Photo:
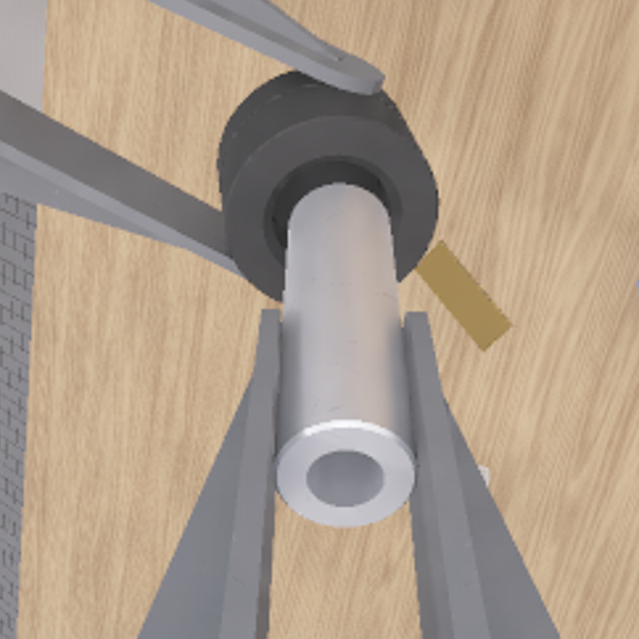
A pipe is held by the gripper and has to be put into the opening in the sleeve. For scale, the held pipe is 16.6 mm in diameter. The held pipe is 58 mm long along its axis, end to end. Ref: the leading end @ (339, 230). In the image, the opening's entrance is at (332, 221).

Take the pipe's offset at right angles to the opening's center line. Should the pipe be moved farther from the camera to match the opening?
Yes

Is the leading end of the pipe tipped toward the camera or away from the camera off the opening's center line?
Away

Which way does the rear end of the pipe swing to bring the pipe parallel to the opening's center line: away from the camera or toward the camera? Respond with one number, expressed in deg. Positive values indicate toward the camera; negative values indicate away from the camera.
-3

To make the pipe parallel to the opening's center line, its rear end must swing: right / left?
Right
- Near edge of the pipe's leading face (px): (325, 185)
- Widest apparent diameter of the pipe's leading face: 102 px
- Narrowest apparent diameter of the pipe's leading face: 90 px
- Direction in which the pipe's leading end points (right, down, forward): [0.03, -0.61, 0.79]
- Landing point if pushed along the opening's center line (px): (332, 210)
